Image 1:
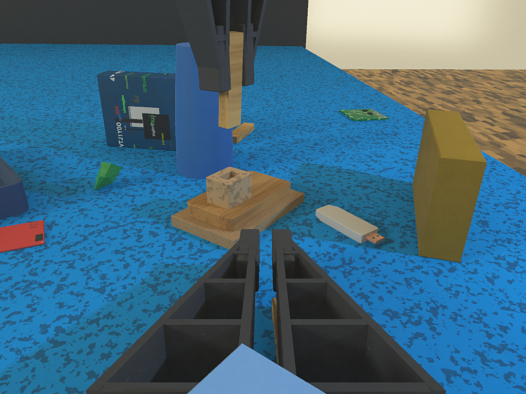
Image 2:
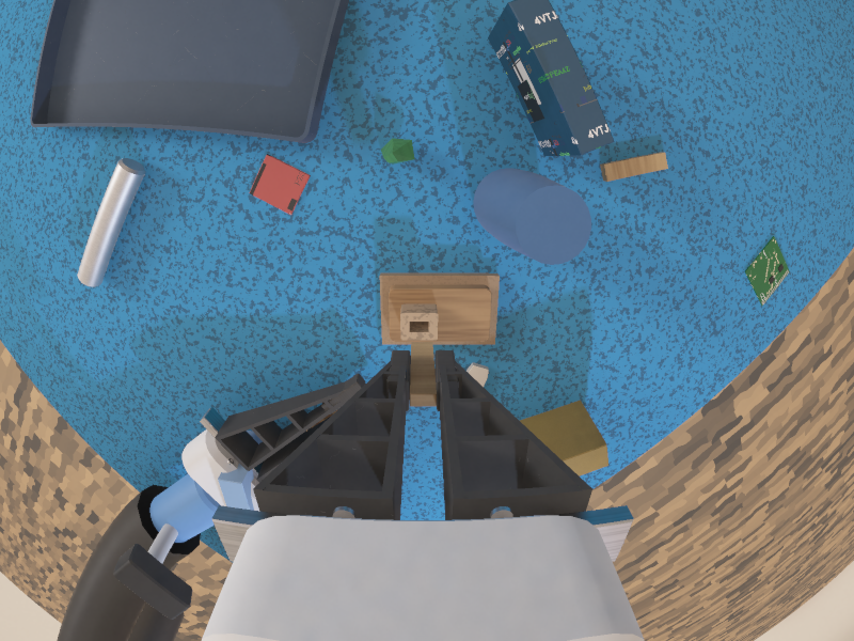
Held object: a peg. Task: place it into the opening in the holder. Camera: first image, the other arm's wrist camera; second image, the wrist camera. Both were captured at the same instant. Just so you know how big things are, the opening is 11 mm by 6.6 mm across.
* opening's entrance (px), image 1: (229, 175)
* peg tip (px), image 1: (229, 125)
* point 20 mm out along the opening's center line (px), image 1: (228, 141)
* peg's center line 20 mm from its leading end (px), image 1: (230, 87)
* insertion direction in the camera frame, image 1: [-0.02, 0.90, 0.43]
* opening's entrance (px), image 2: (419, 326)
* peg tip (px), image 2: (422, 347)
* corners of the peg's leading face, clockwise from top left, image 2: (411, 341), (432, 341), (432, 353), (411, 353)
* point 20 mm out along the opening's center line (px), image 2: (419, 341)
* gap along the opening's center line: 28.0 mm
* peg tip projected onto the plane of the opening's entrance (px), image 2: (421, 326)
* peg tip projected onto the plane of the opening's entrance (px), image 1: (230, 174)
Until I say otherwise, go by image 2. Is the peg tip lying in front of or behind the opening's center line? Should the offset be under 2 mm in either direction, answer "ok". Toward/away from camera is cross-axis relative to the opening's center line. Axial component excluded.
ok
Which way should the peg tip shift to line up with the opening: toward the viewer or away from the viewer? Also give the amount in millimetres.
0.2 mm away
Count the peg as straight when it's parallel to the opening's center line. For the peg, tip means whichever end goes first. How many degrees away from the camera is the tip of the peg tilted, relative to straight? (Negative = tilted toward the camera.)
-2°
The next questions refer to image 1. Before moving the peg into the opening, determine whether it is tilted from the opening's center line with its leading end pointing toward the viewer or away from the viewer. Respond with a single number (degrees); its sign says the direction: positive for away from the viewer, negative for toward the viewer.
1
